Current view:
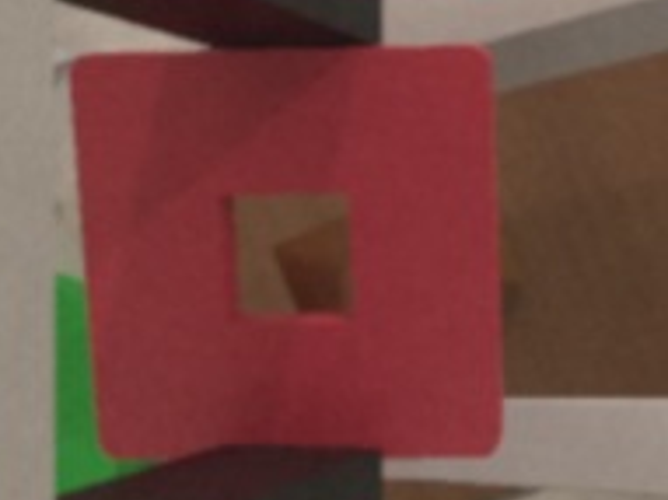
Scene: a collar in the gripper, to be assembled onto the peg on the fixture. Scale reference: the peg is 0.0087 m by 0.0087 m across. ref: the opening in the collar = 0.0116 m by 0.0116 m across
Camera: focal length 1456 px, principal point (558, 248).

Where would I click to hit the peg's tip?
(325, 270)
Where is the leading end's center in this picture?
(298, 250)
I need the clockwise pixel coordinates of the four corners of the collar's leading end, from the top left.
(86, 52), (492, 43), (505, 443), (117, 444)
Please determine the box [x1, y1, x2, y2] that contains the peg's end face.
[270, 212, 380, 327]
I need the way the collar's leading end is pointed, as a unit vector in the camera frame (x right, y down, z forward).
[0.06, -0.17, 0.98]
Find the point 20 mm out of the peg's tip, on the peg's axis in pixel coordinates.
(239, 273)
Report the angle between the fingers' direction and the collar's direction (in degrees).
13
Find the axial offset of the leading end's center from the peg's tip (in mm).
9.1
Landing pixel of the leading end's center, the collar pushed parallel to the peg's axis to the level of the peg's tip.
(334, 250)
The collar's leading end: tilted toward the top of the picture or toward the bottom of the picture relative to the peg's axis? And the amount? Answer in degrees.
10° up
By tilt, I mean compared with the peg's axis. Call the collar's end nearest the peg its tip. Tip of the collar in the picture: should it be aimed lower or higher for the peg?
lower
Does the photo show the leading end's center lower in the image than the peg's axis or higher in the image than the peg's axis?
higher
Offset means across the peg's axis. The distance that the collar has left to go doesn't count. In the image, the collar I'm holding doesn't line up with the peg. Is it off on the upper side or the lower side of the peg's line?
upper
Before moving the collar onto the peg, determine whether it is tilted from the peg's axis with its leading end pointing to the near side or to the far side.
far side
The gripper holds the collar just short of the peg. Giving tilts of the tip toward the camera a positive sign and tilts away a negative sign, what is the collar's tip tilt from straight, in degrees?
-8°
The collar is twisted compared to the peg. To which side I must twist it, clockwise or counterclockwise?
Counterclockwise
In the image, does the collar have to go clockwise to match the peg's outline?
No.
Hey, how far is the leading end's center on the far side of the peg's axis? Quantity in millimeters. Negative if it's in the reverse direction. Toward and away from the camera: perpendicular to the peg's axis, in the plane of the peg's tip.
-1.0
